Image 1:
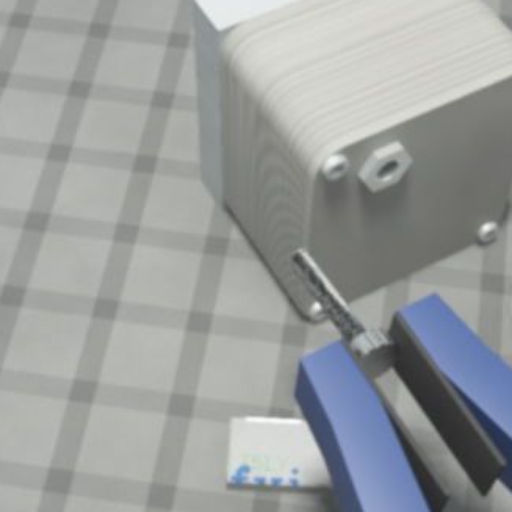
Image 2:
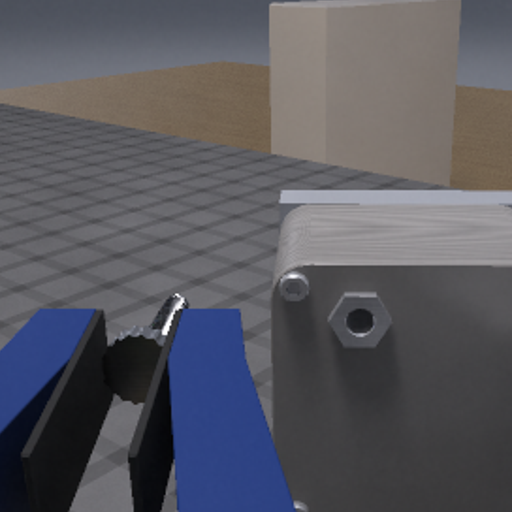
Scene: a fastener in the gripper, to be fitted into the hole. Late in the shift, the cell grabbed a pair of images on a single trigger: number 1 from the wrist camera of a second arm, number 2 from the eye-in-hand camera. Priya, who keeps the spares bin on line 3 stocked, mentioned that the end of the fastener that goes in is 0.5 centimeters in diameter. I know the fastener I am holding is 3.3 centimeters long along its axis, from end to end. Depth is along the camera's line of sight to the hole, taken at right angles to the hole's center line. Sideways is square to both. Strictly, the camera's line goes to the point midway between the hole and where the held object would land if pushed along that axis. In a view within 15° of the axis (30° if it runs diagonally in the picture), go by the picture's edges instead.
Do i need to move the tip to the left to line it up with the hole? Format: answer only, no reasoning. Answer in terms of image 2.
no
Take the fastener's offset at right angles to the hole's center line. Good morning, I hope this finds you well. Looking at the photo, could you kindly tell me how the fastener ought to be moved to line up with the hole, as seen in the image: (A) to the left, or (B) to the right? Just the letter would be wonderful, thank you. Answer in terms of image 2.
B
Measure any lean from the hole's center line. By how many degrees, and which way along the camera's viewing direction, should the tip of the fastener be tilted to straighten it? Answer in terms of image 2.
5° toward the camera
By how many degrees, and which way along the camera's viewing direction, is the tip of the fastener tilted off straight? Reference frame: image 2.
5° away from the camera
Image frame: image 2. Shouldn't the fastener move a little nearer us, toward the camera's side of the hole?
No
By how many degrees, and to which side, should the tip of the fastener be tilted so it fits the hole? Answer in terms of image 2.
2° to the left
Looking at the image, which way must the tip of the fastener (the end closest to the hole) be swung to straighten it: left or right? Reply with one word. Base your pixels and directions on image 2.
left
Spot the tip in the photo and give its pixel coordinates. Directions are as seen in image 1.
(297, 256)
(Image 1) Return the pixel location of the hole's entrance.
(388, 170)
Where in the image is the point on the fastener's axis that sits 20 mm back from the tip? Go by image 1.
(344, 319)
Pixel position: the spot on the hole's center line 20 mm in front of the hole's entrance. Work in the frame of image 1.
(433, 228)
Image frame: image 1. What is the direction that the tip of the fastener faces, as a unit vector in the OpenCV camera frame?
[-0.47, -0.72, 0.52]
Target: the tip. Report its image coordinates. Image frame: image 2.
(177, 305)
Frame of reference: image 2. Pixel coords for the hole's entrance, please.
(360, 322)
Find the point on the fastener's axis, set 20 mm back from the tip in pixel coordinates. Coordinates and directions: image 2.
(155, 341)
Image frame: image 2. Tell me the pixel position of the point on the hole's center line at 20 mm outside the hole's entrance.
(364, 363)
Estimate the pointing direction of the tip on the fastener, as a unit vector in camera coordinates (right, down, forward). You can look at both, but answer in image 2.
[0.04, -0.26, 0.96]
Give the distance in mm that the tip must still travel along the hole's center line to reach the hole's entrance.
19.2 mm
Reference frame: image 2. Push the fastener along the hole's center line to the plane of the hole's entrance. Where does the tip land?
(191, 271)
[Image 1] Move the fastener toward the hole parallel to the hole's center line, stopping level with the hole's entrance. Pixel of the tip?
(255, 196)
